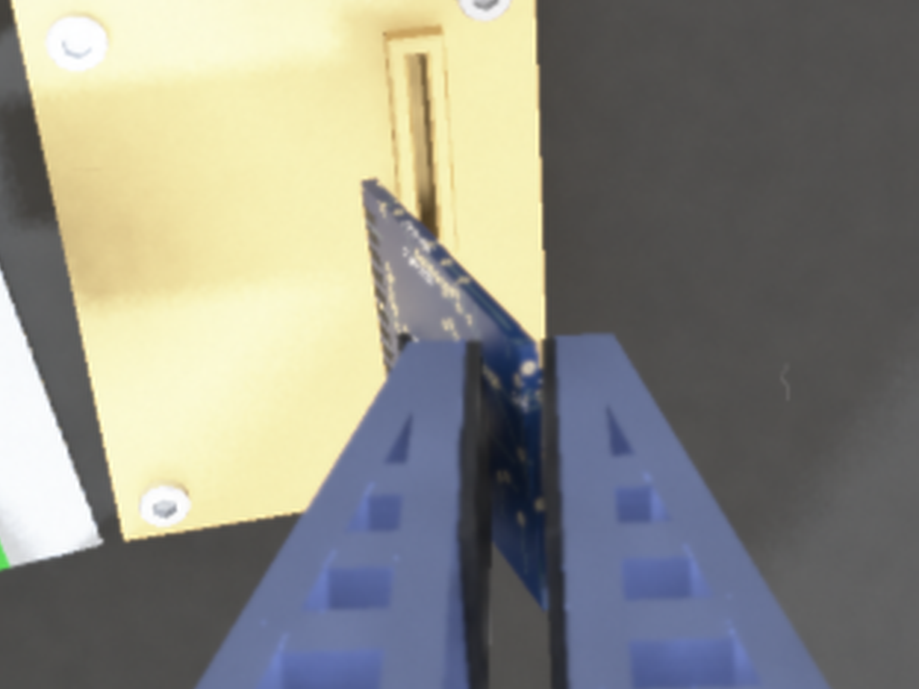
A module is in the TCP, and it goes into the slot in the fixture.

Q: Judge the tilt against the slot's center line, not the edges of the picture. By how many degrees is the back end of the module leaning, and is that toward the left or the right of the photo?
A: 13°, toward the right.
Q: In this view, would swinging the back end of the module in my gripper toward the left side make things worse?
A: No
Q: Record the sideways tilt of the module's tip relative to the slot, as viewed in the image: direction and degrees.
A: Left, 13°
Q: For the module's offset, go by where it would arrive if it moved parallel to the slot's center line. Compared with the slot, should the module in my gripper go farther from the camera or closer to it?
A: It should go farther from the camera.
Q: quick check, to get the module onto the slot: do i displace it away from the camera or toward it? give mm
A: away from the camera, 2 mm
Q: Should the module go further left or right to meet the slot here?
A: right
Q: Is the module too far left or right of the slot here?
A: left
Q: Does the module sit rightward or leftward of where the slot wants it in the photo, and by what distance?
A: Leftward, 8 mm
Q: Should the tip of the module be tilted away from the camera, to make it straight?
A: No
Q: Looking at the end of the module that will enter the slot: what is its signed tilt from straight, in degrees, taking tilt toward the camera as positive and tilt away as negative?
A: -9°
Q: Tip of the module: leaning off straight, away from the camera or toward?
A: Away
